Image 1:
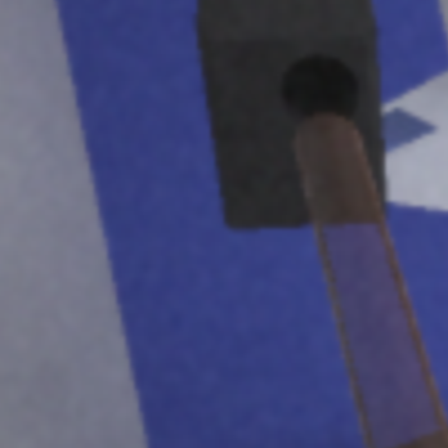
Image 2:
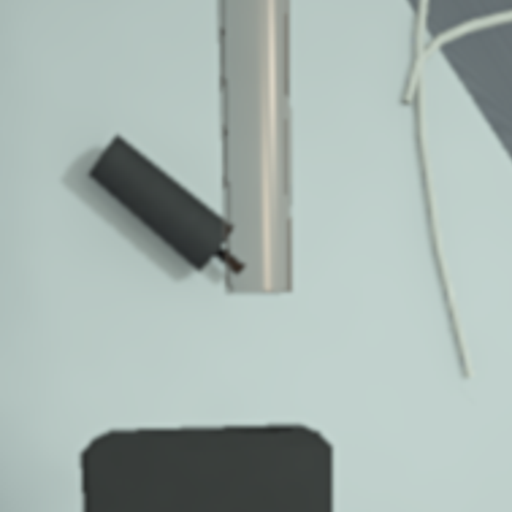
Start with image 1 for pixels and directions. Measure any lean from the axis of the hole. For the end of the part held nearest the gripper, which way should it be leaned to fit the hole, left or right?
left
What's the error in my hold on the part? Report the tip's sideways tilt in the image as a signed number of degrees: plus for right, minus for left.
-4°
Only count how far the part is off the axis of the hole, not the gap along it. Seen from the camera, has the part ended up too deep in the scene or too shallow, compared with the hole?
Too shallow
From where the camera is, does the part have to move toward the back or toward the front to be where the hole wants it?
back
